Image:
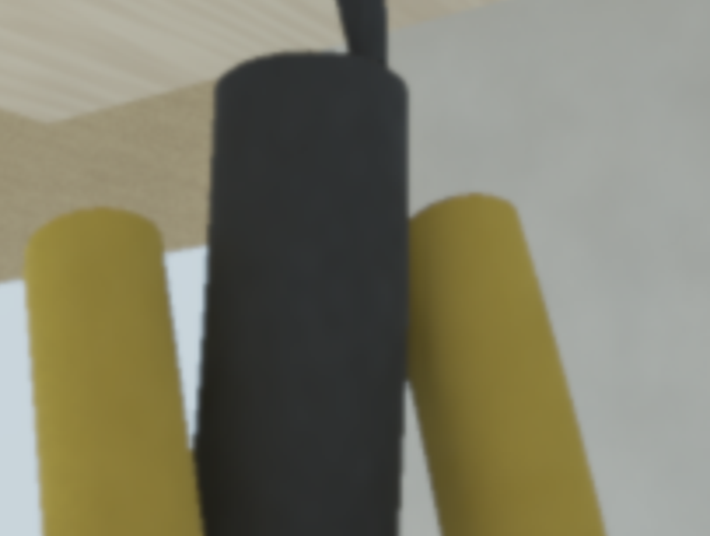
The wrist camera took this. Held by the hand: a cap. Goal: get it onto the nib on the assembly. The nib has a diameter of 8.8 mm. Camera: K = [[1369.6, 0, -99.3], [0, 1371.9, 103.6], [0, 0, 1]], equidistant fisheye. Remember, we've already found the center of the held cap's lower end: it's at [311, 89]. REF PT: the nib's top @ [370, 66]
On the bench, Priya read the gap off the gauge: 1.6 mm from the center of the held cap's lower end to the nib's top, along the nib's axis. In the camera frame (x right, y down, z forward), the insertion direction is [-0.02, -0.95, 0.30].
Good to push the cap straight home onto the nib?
Not yet. Tilt the cap's tail end 6 degrees to the right and 7 degrees away from the viewer, pivoting on its leading end. Shift the cap 4.2 mm to the right and 1.6 mm away from the viewer. Then guide it straight on.
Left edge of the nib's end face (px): [351, 69]
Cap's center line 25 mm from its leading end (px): [297, 465]
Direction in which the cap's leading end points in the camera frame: [0.13, -0.92, 0.37]
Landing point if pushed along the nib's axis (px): [308, 67]
